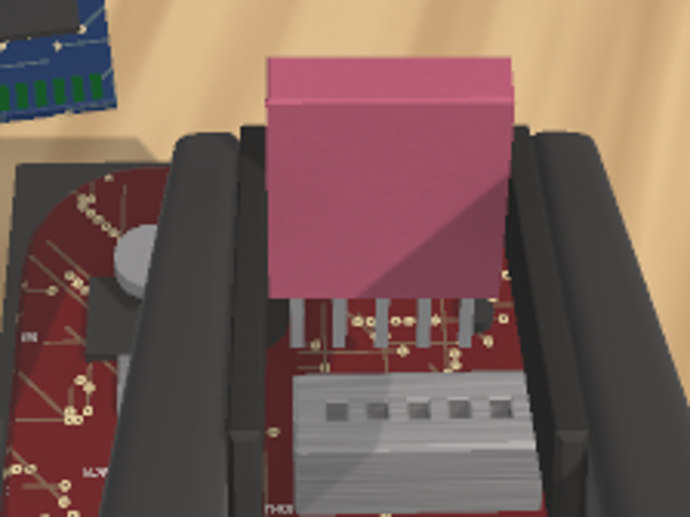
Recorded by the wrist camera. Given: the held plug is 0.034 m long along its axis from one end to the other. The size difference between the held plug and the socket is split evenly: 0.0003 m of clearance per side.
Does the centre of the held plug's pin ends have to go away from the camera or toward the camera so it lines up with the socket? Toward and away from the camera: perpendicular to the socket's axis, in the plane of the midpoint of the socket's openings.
Toward
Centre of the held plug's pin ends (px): (380, 342)
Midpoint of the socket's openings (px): (418, 408)
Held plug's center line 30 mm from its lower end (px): (388, 110)
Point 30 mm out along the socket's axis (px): (430, 187)
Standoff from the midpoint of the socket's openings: 7.5 mm
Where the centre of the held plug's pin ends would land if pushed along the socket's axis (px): (379, 394)
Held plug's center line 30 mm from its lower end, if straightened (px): (388, 110)
